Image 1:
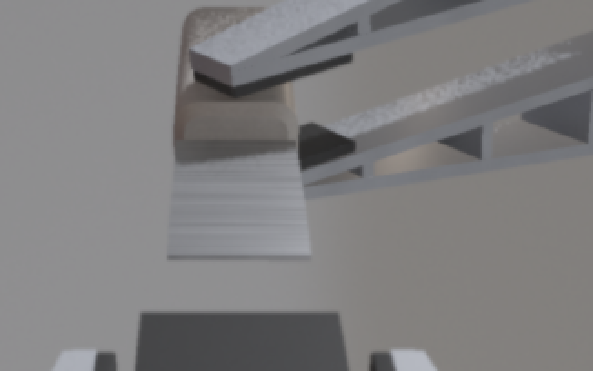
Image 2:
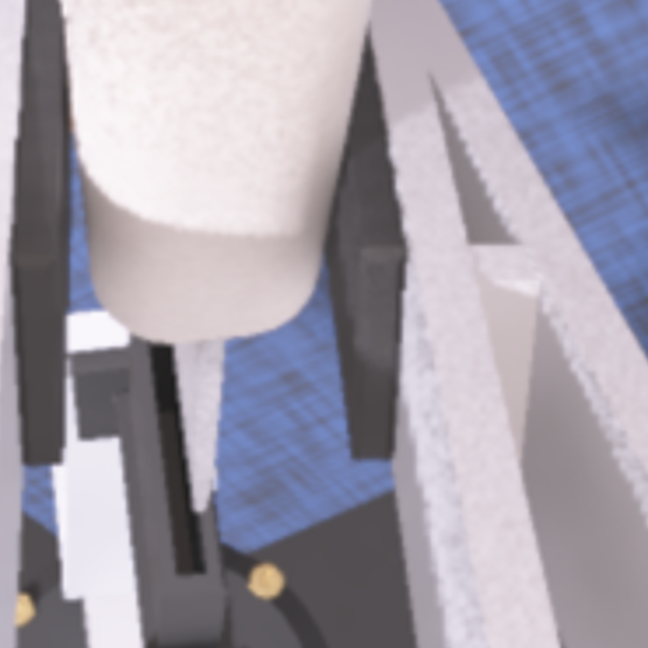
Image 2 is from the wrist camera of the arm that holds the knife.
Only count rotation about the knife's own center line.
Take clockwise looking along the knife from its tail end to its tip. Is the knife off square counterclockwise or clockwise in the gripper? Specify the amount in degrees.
6° counterclockwise
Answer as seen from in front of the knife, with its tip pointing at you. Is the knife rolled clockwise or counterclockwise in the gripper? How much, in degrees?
6° clockwise
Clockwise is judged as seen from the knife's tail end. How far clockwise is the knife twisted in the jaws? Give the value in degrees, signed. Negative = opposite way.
-6
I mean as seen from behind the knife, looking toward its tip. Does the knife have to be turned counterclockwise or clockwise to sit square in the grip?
Clockwise
